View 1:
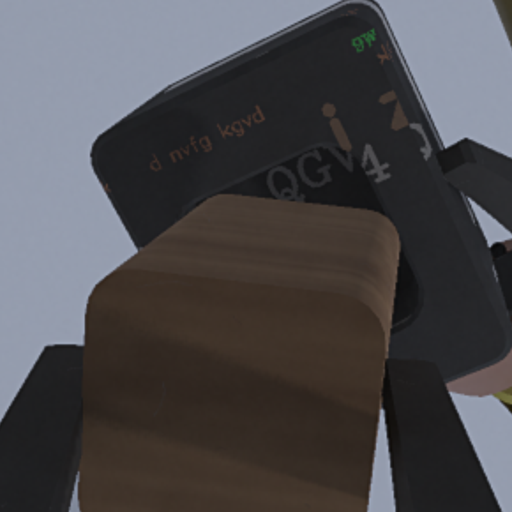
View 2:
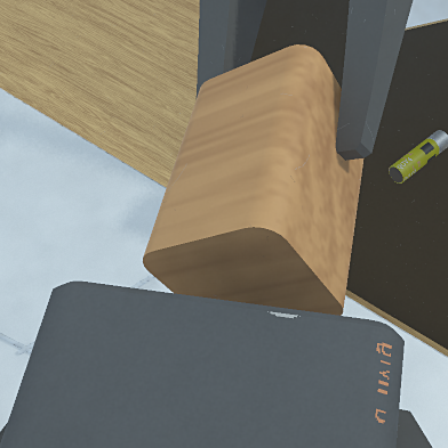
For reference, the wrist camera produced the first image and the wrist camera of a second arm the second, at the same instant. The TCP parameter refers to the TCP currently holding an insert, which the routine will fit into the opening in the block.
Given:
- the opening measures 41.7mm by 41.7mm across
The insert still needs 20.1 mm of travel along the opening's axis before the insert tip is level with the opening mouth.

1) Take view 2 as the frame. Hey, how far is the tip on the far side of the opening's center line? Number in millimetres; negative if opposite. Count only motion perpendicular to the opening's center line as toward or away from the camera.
-0.4

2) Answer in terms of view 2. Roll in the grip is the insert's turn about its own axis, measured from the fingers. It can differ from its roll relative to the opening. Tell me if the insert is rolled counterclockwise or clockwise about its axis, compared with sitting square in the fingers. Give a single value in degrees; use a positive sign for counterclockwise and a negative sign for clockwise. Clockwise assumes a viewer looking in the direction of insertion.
-2

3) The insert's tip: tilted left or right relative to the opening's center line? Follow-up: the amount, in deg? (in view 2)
left, 1°

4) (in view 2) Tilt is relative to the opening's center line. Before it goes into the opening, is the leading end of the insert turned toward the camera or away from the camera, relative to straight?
toward

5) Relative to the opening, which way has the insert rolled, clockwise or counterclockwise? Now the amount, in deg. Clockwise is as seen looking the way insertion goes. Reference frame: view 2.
clockwise, 31°
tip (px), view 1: [289, 303]
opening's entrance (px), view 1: [298, 266]
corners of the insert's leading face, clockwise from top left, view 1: [194, 190], [403, 213], [380, 412], [181, 386]
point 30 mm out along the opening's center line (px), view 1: [282, 321]
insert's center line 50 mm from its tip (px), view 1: [239, 399]
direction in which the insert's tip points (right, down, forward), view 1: [0.11, -0.21, 0.97]
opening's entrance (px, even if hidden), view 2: [228, 367]
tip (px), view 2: [244, 288]
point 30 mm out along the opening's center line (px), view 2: [251, 253]
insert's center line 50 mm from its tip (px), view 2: [278, 139]
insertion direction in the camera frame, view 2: [-0.16, 0.90, -0.41]
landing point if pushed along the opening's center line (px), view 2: [228, 366]
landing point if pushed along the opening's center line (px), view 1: [298, 267]

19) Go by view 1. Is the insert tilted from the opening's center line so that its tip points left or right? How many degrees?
right, 4°
